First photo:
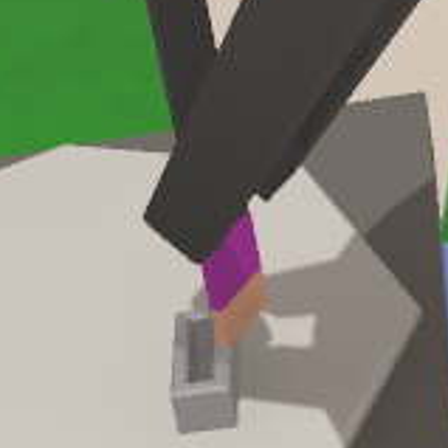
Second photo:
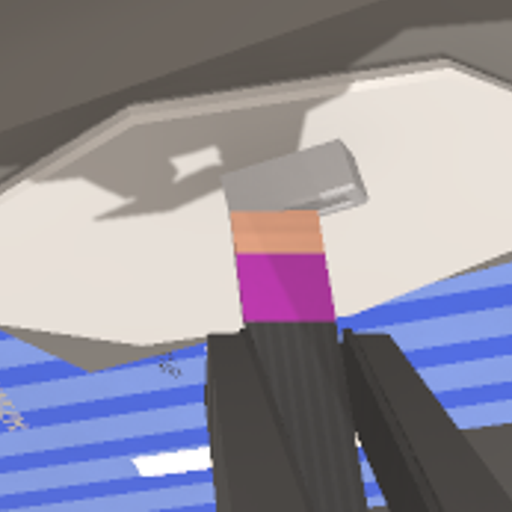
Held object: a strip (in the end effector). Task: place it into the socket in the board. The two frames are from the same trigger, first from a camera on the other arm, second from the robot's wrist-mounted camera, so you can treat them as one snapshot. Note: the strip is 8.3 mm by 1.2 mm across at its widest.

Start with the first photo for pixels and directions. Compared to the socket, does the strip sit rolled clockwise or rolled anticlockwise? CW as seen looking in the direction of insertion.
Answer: clockwise
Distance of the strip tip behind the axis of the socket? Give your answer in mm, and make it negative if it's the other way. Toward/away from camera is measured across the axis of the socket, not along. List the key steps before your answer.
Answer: The first photo: leading end at (243,324), socket at (200,347)
The second photo: leading end at (273,212), socket at (301,213)
Let g be the gap along the axis, d the offset away from the first photo's camera, and s the offset to the right in the first photo
s ≈ 4.5 mm
In the first photo it looks 1.1 mm out along the axis: 0.79 g + 0.61 d - 0.01 s = 1.1
In the second photo it looks -2.5 mm across the axis (right is positive): -0.93 d - 0.36 s = -2.5
Solving: g = 0.7 mm, d = 0.9 mm
Answer: 0.9
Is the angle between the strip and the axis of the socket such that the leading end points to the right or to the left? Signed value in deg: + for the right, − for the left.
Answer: -1
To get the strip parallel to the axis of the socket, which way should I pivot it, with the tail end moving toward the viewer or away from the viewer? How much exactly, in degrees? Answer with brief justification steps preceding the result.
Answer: If it were straight, the strip would be seen about 52° from end-on
It's seen about 60° from end-on
Its tail end leans 60 - 52 = 8° away from the viewer, so its leading end points toward the viewer
Answer: 8° toward
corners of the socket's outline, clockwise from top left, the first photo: (190,317), (214,314), (211,378), (186,381)
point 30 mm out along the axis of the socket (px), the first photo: (134,78)
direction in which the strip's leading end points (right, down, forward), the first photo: [0.21, 0.80, 0.56]
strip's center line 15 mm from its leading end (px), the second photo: (298,381)
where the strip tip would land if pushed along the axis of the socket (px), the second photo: (271,206)
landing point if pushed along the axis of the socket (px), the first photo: (245,330)
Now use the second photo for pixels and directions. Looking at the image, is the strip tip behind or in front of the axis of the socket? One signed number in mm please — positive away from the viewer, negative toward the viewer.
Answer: -3.8
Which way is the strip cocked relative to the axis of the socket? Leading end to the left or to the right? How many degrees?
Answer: 7° right
